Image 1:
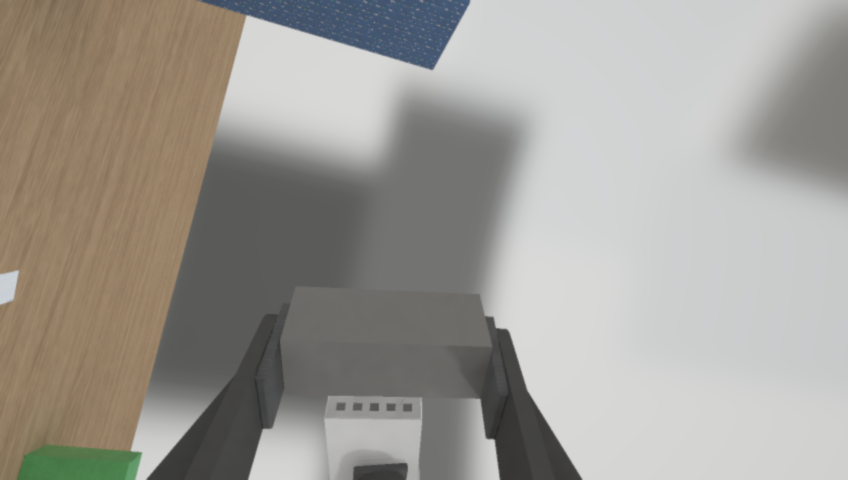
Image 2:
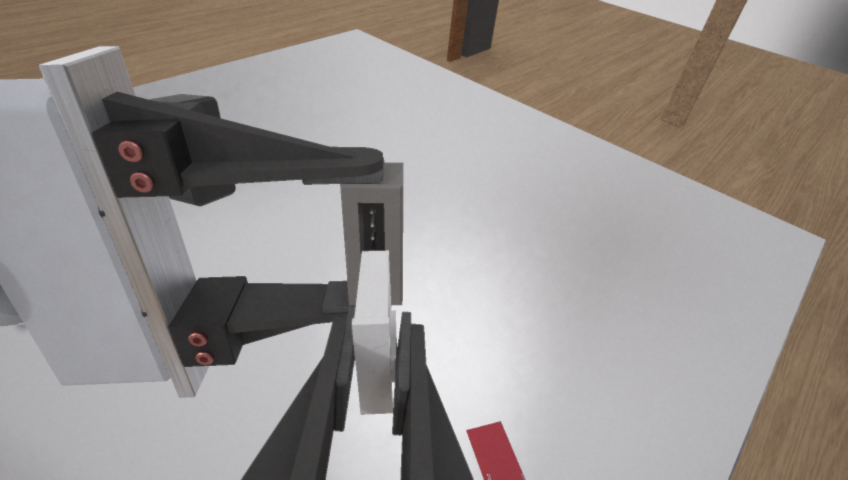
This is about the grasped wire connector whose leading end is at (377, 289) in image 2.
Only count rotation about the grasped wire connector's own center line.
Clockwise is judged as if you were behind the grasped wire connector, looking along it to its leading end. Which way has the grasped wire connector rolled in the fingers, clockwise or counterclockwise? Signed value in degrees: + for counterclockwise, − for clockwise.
+7
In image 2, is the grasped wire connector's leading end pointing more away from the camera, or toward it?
away
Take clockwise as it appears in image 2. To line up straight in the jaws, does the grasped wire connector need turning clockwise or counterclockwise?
clockwise
